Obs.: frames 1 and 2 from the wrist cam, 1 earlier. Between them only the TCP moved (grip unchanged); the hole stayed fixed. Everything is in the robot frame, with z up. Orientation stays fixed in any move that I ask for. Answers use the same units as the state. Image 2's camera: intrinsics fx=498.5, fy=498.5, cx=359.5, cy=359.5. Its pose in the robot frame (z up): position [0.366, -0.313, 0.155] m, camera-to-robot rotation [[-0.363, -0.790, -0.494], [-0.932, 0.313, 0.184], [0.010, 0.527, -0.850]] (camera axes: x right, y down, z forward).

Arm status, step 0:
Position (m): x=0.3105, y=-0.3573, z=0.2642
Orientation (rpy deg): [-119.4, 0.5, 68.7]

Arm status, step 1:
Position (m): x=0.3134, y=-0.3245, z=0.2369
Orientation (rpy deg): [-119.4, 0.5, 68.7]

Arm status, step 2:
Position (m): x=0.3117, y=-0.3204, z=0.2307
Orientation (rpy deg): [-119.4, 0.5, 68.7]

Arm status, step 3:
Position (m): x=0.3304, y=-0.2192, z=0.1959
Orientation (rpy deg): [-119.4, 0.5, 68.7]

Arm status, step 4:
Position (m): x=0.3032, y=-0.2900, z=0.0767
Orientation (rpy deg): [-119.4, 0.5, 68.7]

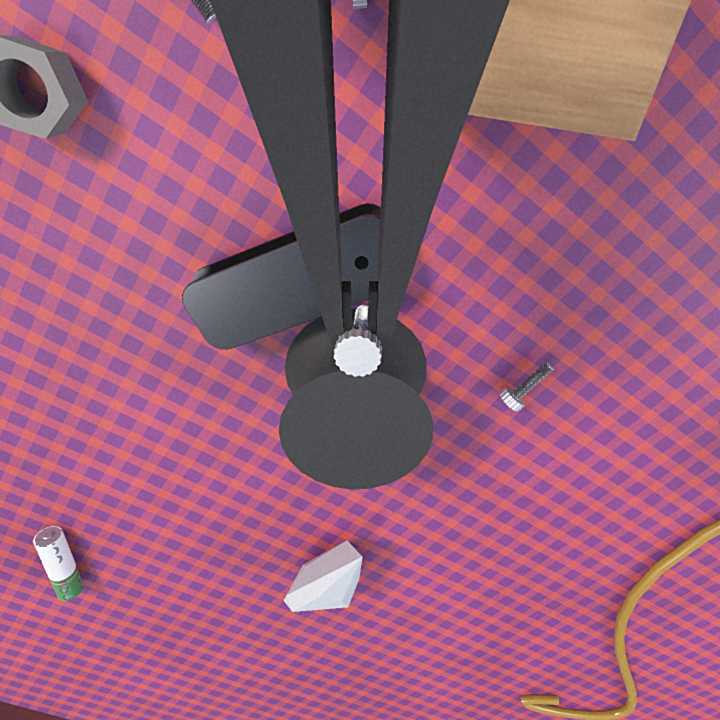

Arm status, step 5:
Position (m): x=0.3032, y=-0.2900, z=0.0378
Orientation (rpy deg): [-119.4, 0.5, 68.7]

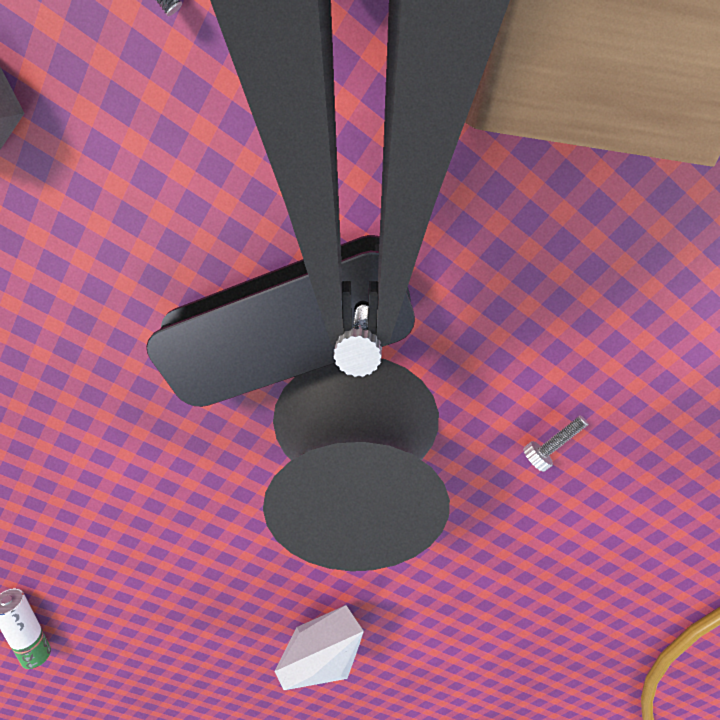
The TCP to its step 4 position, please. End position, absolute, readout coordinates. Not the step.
x=0.3032, y=-0.2900, z=0.0767
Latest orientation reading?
[-119.4, 0.5, 68.7]
